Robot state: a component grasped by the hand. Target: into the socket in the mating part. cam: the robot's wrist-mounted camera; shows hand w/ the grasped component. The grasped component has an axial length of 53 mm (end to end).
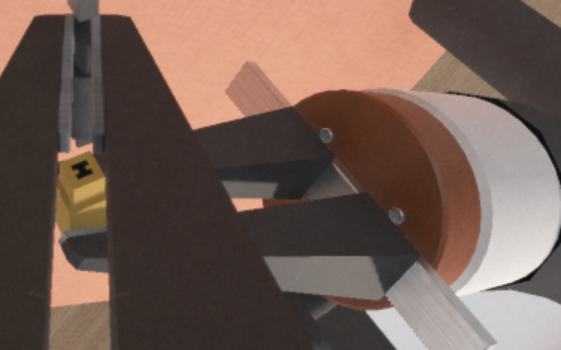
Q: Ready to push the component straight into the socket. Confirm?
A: Yes. It's lined up and straight, so push it straight in.

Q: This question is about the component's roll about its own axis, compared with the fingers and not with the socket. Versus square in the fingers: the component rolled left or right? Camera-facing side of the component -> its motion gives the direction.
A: Right

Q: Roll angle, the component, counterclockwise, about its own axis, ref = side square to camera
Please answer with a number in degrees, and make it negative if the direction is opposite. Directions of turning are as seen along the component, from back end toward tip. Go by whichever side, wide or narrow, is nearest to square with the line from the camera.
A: 25

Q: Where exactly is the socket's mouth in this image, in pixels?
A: (82,169)

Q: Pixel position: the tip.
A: (81,140)

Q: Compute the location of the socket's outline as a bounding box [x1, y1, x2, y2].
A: [71, 160, 92, 179]

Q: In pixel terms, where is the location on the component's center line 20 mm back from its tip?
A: (82,80)

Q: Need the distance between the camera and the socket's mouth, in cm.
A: 17.5 cm

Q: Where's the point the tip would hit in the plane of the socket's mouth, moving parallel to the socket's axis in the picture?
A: (81,169)
